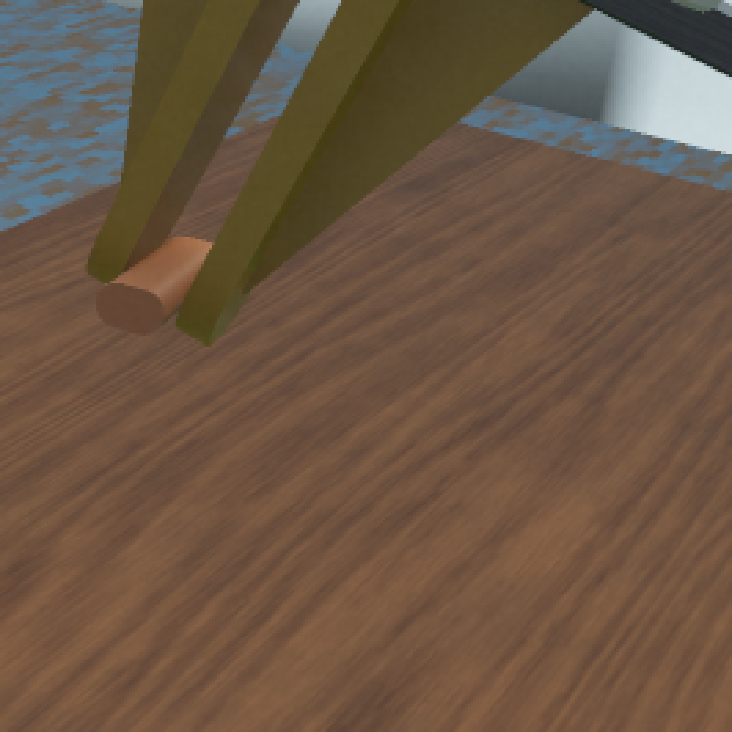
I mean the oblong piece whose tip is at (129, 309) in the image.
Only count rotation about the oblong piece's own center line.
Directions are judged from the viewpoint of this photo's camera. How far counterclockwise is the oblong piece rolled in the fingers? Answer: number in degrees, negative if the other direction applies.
+17
